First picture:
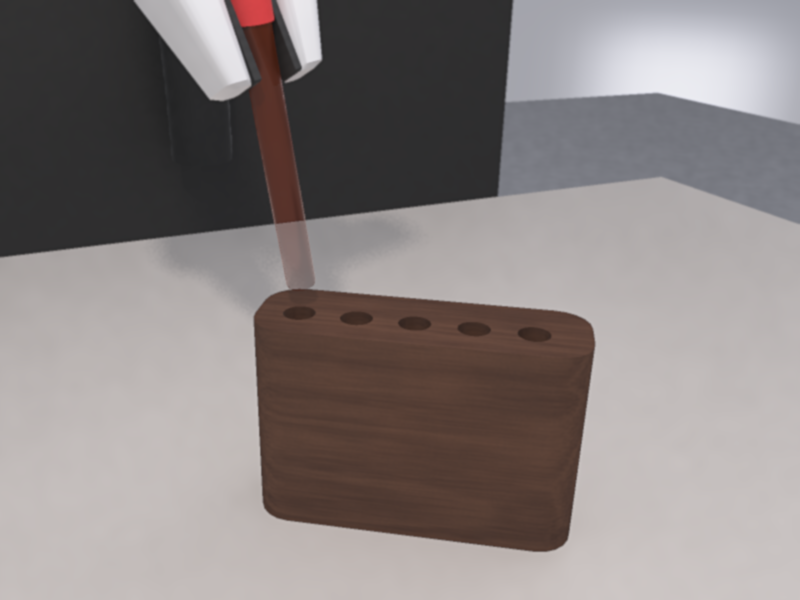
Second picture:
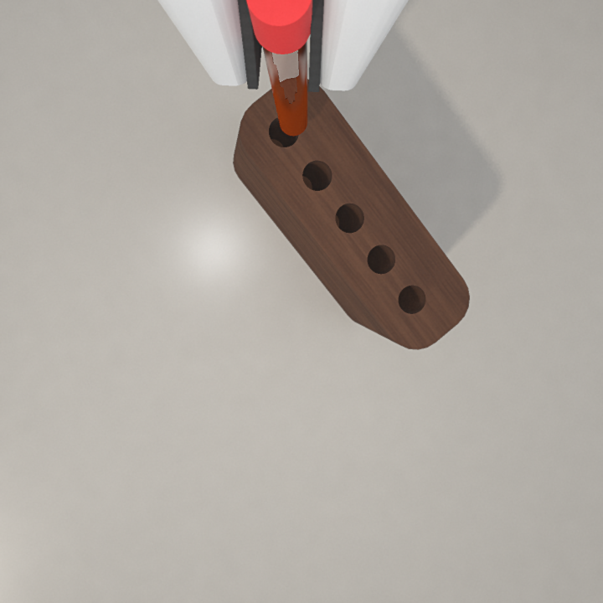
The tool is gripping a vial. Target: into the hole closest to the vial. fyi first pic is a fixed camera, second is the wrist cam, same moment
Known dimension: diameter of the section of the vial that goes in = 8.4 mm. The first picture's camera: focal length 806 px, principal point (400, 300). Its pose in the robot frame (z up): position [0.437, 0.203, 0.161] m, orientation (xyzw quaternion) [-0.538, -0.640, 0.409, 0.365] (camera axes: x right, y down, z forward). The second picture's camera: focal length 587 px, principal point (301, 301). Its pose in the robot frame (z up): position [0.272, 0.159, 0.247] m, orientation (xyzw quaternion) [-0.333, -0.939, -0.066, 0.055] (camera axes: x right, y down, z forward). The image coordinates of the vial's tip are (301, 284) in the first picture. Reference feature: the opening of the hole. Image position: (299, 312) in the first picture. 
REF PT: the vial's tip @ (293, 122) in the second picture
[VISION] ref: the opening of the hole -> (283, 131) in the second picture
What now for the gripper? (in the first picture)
Swing the vial's top 8° right and 5° to the far side, pivoting on its leading end. Shift the vial 0.8 mm left and 2.2 mm to the near side. Then push it straight in.
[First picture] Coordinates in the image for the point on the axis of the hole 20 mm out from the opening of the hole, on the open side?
(297, 247)
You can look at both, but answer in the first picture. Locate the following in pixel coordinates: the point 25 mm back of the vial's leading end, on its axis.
(286, 203)
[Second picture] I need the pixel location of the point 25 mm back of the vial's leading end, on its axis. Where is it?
(290, 99)
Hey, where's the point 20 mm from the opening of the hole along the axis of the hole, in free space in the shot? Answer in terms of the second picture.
(292, 117)
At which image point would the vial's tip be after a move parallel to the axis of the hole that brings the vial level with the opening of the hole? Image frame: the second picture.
(290, 127)
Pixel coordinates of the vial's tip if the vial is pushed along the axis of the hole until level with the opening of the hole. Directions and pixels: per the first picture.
(302, 309)
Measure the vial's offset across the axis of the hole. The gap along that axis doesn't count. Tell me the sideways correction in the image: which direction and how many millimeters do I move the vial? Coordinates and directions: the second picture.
Left, 1.9 mm
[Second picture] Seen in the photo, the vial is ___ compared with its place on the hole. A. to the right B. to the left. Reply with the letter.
A
